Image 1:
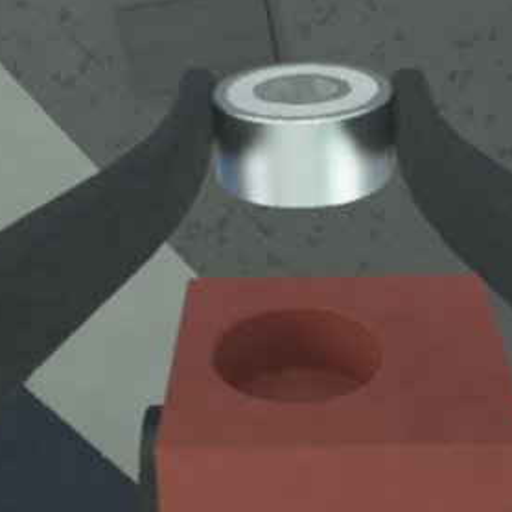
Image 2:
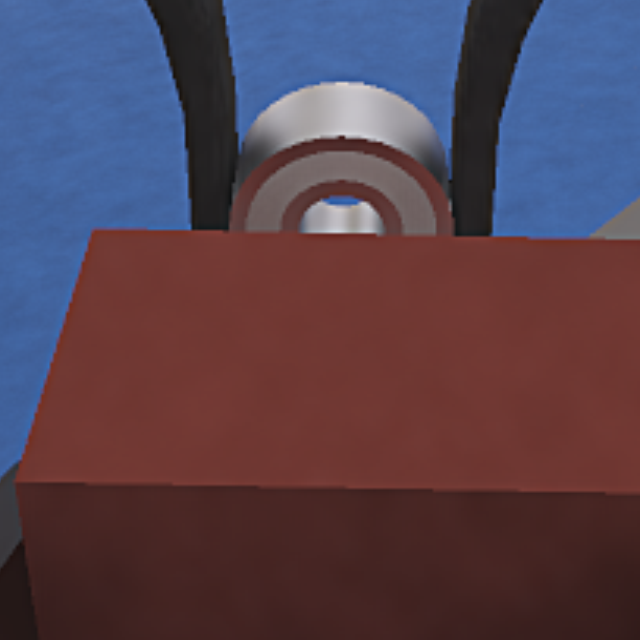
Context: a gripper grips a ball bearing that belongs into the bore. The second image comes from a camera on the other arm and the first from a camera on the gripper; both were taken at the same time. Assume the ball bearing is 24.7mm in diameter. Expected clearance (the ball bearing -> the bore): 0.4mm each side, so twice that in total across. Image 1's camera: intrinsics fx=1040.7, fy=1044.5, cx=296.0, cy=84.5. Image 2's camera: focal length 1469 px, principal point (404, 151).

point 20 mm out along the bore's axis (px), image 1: (295, 229)
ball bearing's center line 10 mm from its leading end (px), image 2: (342, 181)
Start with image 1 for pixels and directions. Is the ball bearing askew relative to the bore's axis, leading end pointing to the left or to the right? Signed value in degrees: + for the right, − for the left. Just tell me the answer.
1.4
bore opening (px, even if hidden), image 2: (314, 427)
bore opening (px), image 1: (298, 349)
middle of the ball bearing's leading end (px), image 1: (305, 168)
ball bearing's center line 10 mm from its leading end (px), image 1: (302, 101)
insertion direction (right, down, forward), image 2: [0.00, 0.53, -0.85]
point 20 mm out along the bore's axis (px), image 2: (324, 295)
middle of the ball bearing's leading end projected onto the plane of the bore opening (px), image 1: (308, 354)
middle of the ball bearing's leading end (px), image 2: (341, 231)
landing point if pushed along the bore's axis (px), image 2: (330, 418)
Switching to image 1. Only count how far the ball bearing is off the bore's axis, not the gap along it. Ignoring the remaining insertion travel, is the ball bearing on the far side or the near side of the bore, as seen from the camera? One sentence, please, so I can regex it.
It is on the near side.
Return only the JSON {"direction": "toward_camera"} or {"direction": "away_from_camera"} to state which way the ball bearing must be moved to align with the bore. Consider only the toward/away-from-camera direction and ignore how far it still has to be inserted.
{"direction": "away_from_camera"}
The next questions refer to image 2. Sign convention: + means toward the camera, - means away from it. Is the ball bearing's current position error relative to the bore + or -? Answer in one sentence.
The error is +.
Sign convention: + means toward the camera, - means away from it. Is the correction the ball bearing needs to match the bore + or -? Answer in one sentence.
The correction is -.
